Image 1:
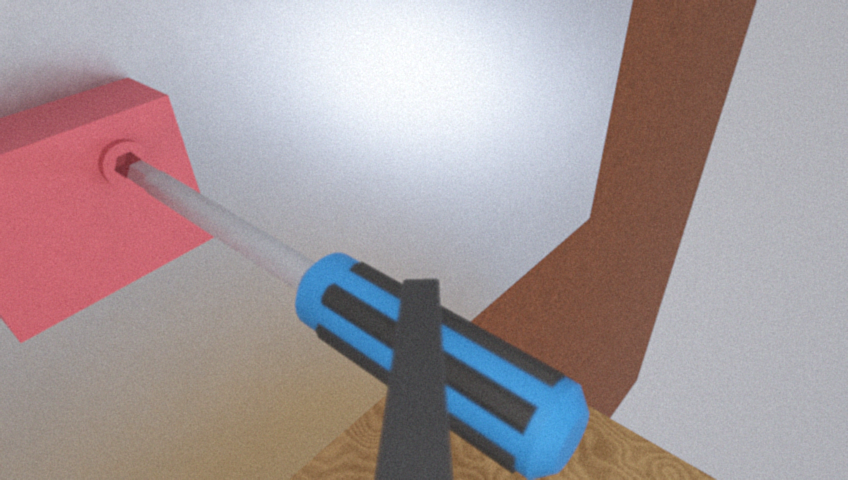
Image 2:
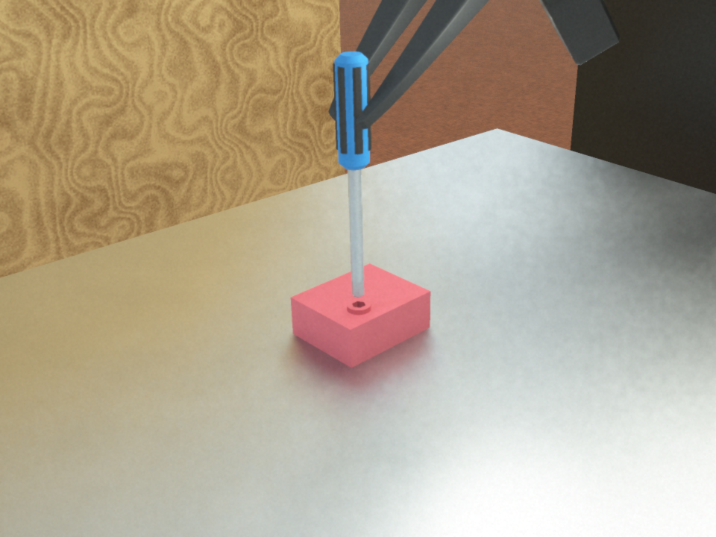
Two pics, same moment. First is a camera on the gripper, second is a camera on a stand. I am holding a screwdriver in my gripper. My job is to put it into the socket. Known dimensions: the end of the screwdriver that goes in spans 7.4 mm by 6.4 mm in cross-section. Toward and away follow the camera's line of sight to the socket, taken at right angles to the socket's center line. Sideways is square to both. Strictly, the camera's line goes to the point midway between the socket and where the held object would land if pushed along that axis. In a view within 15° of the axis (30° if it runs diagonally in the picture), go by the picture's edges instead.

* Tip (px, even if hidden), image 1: (138, 172)
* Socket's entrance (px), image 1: (128, 164)
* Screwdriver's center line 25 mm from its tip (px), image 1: (185, 201)
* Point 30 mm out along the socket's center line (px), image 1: (182, 198)
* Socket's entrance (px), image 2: (358, 304)
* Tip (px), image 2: (358, 294)
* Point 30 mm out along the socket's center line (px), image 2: (357, 257)
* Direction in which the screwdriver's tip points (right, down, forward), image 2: [0.03, 0.90, 0.44]
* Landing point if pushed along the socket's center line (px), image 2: (358, 304)
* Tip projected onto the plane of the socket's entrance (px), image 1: (128, 165)

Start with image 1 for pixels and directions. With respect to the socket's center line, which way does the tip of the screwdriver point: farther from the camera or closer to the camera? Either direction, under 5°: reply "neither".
neither

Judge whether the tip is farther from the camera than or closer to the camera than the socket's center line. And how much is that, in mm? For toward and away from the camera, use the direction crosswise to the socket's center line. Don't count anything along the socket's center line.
0.2 mm farther

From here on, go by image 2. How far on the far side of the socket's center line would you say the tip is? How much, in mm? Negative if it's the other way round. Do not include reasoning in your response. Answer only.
0.1
